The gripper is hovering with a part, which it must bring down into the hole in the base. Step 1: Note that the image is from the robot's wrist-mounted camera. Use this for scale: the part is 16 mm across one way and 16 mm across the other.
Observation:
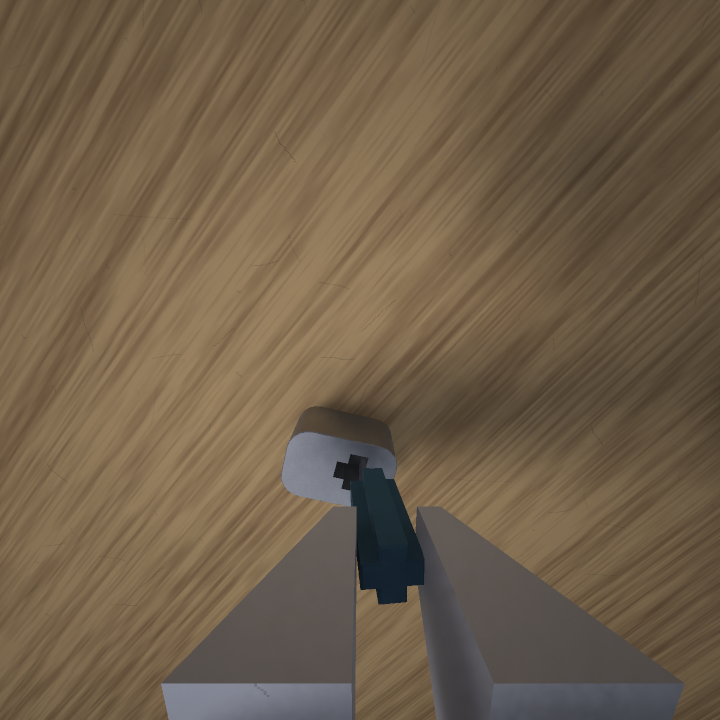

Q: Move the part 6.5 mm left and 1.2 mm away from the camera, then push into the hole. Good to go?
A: Not yet. Tilt the part's rear end 5° left and 6° away from the camera, pivoting on its tip. Turn it 14° clockwise, as seen from its rear end. Then make that move, and push it straight in.
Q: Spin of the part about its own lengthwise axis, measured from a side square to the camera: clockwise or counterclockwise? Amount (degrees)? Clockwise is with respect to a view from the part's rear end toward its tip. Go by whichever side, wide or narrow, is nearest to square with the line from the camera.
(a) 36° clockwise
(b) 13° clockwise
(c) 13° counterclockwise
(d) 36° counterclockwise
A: b
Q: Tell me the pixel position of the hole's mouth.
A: (354, 473)
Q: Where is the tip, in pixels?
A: (372, 488)
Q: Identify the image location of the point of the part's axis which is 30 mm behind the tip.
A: (386, 547)
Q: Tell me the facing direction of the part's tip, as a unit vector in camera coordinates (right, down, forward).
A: [-0.09, -0.14, 0.99]
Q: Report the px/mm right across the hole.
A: 2.5
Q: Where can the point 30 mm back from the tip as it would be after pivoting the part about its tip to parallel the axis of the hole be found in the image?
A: (376, 558)
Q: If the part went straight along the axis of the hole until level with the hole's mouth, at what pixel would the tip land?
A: (371, 470)
